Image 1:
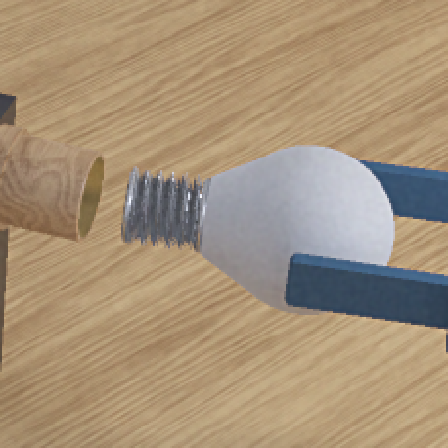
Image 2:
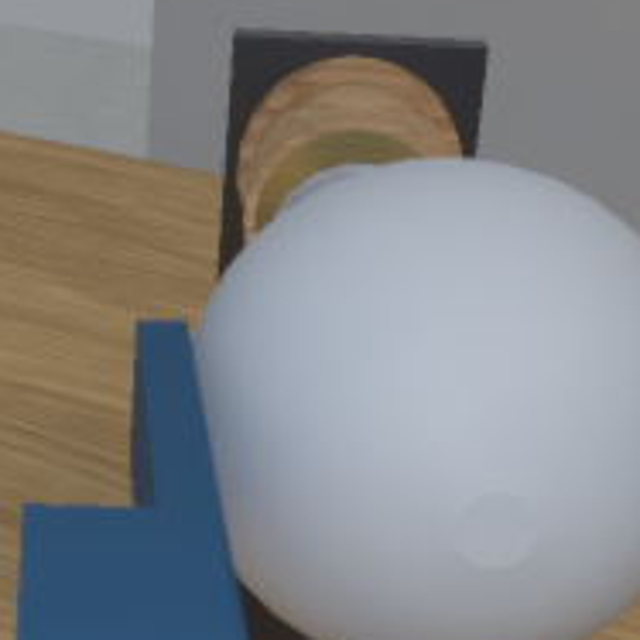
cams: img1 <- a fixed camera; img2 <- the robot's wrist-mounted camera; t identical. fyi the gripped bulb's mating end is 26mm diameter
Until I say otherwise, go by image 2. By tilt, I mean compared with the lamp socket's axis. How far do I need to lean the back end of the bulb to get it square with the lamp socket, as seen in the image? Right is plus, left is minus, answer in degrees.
-7.6°
